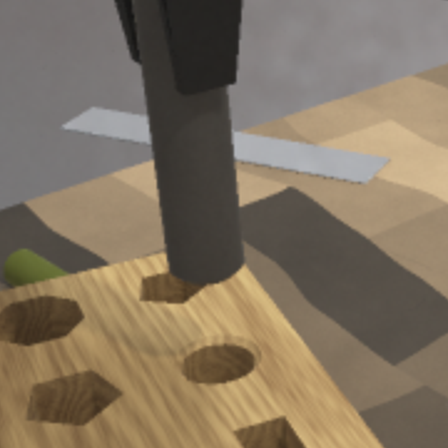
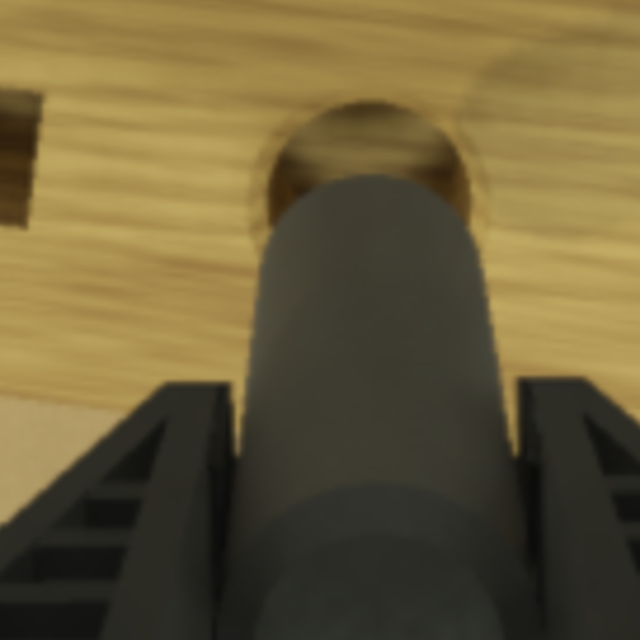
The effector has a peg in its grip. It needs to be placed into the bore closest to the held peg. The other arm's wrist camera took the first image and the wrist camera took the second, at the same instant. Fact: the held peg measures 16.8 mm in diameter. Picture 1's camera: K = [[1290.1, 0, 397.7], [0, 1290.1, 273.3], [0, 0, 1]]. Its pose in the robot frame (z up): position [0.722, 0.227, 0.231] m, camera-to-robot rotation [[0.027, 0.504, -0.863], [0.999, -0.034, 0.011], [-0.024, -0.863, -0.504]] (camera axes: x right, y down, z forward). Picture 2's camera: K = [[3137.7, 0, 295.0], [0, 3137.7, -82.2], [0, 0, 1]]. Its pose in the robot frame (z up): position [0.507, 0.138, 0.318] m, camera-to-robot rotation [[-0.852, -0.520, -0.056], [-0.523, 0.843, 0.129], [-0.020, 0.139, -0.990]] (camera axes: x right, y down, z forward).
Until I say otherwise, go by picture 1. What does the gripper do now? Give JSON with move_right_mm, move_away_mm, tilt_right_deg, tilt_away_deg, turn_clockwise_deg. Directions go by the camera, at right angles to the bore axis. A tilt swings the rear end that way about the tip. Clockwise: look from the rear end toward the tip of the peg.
{"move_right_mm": 0.1, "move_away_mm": 0.0, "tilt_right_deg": 0, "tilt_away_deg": 0, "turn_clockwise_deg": 0}
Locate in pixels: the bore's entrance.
(217, 358)
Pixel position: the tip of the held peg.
(207, 270)
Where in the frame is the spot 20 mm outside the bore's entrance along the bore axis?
(209, 283)
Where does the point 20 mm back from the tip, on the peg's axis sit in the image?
(197, 189)
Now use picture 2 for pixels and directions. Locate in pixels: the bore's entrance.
(369, 206)
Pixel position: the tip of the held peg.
(371, 278)
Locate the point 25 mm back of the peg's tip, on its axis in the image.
(373, 371)
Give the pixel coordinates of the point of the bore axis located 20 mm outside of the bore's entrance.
(370, 267)
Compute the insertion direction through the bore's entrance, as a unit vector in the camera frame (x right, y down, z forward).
[0.02, -0.14, 0.99]
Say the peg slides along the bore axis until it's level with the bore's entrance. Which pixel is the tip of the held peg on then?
(369, 206)
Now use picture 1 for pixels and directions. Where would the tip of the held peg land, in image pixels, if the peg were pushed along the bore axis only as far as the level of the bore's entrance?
(217, 358)
